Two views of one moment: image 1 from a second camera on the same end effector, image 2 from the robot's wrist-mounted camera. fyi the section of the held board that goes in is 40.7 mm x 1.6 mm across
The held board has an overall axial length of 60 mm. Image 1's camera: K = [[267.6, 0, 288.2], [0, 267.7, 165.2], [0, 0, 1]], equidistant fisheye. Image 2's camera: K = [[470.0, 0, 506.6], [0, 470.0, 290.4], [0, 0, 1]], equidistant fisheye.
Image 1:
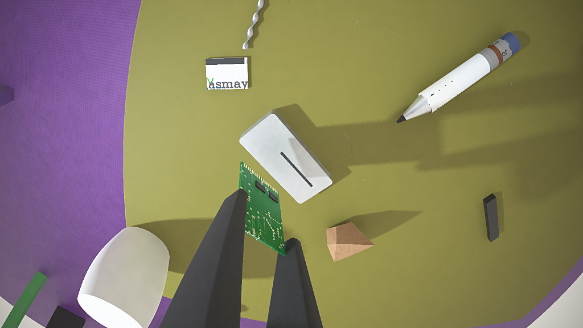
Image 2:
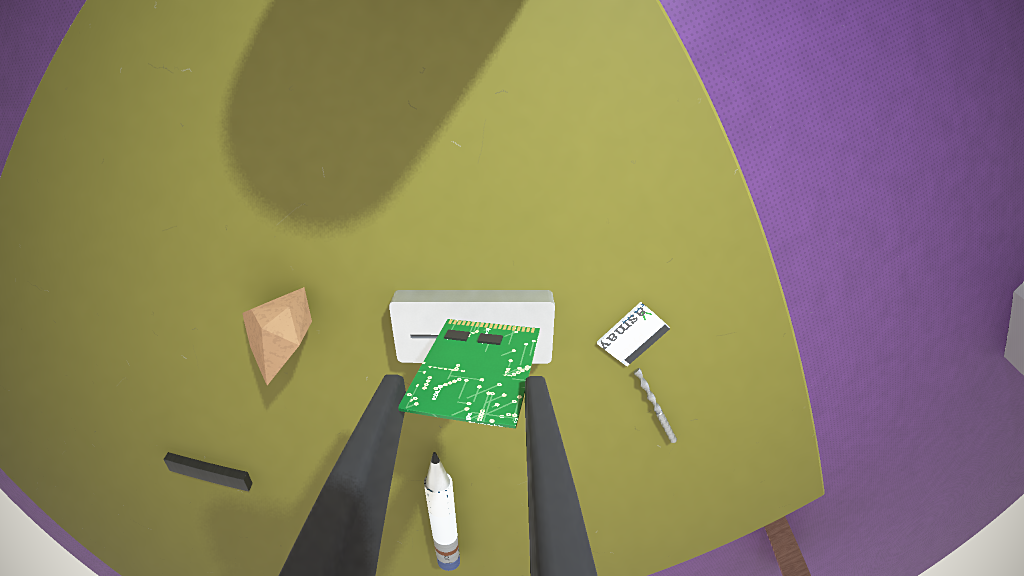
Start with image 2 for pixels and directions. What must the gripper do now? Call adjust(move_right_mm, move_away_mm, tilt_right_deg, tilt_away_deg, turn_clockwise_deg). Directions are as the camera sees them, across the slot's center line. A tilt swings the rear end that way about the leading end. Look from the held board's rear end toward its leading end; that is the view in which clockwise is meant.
adjust(-18.2, 21.9, 11, -1, 0)
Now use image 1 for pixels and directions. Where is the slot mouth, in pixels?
[297, 170]
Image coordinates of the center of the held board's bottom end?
[260, 177]
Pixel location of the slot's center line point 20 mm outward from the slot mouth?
[297, 183]
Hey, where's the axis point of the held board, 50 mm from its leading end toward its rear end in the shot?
[262, 229]
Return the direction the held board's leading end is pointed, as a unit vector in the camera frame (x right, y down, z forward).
[-0.11, -0.60, 0.79]
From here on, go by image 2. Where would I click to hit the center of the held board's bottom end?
[492, 324]
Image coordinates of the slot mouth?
[451, 336]
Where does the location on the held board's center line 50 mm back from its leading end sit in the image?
[462, 399]
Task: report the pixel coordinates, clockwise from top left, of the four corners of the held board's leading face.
[448, 318], [539, 327], [539, 331], [448, 321]
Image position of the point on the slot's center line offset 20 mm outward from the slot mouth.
[447, 361]
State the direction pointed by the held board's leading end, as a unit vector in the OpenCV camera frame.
[0.19, -0.46, 0.87]
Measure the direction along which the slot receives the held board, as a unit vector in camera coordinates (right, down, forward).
[0.00, -0.48, 0.88]
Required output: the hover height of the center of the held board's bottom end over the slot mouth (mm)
18.9 mm
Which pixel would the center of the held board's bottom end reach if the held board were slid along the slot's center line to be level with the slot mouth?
[494, 302]
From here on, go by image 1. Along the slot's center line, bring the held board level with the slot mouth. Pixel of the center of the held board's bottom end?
[262, 165]
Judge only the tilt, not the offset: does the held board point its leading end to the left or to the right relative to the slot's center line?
Left
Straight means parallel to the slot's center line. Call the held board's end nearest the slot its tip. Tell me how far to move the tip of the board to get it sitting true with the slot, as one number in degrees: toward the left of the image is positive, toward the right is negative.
-6.7°
